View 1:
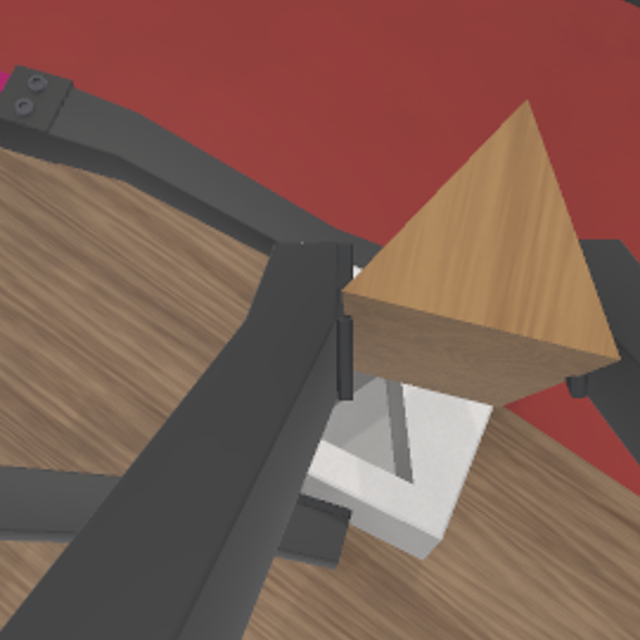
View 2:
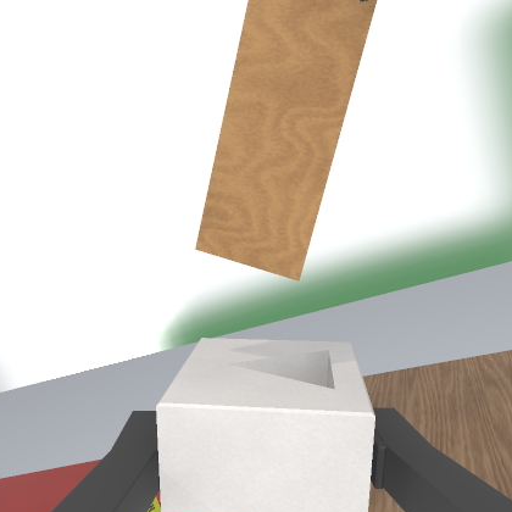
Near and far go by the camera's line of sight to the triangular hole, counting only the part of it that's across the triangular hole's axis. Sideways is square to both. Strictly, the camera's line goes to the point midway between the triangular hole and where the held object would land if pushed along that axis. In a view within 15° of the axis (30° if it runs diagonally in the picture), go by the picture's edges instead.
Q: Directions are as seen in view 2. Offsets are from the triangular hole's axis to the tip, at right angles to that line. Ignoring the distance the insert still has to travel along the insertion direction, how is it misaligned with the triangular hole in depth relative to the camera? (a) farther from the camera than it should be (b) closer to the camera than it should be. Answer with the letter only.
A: a
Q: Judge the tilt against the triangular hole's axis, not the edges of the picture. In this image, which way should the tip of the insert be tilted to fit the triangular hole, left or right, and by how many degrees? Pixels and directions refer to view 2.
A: Right, 14 degrees
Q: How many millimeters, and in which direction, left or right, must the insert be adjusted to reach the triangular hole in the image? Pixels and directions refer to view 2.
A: 11.0 mm, right
